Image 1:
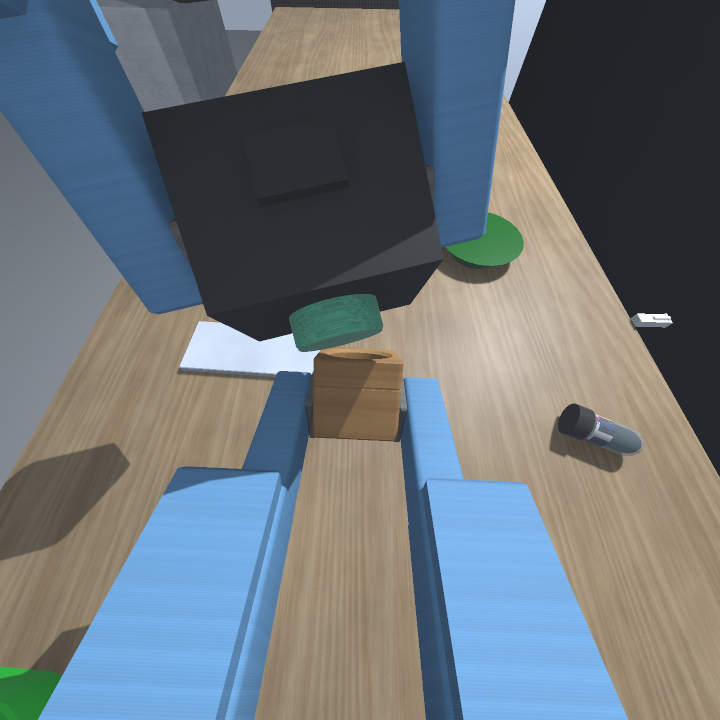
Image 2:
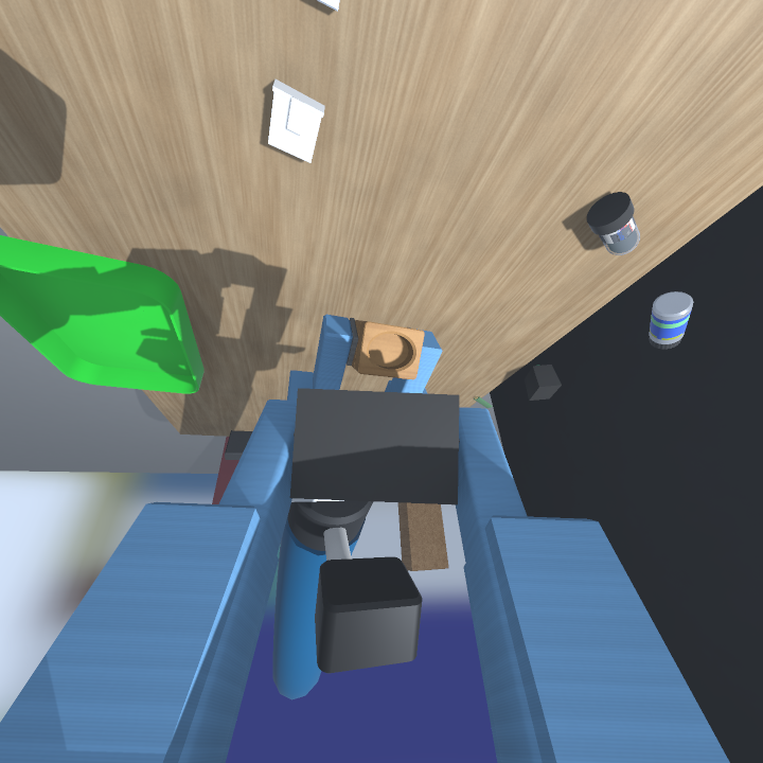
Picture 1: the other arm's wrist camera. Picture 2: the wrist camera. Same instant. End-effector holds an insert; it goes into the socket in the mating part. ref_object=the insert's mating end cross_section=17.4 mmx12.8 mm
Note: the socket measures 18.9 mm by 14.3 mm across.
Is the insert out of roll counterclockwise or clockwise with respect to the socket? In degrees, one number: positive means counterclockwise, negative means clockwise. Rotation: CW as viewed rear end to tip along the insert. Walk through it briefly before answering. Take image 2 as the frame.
Across its tip, its midline runs from x=355, y=433 to x=398, y=435
Matched to the socket, that would run from x=355, y=431 to x=397, y=436
So it's rolled about 4° counterclockwise
=> 4

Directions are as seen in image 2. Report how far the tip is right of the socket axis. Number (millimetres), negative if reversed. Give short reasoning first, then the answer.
Tip at x=376, y=434, socket at x=392, y=352
Gap along the axis ≈ 8.3 mm
Pushed straight in, it lands at x=371, y=426
Its miss has a component of 20.6 px left
Scale that way ≈ 2.38 px/mm
Offset = 20.6 / 2.38 = 8.7 mm
=> -8.7

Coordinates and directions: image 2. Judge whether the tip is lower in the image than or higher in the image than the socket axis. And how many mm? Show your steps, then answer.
Tip at x=376, y=434, socket at x=392, y=352
Gap along the axis ≈ 8.3 mm
Pushed straight in, it lands at x=371, y=426
Its miss has a component of 72.9 px down in the image
Scale that way ≈ 2.39 px/mm
Offset = 72.9 / 2.39 = 30.5 mm
=> Lower, 30.5 mm

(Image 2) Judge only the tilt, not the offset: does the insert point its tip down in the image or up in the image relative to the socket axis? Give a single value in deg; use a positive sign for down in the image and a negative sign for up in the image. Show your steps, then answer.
Tip at x=376, y=434
30 mm back along its center line: x=376, y=441
If it were straight, that would be at x=403, y=473
The difference has a component of 30.7 px up in the image
At about 3.17 px/mm, that's 30.7 / 3.17 = 9.7 mm
Its rear end leans asin(9.7 / 30) = 19° that way, so its tip points down in the image
=> 19

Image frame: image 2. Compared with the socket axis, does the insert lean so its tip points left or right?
Right
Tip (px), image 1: x=341, y=340
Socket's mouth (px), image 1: x=358, y=353
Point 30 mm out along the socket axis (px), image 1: x=364, y=251
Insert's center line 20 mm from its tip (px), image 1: x=316, y=245
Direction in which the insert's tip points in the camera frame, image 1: [0.25, 0.96, -0.08]
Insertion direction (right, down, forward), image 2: [-0.28, -0.22, 0.94]
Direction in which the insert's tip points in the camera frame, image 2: [-0.01, 0.10, 0.99]
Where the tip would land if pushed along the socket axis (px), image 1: x=339, y=381
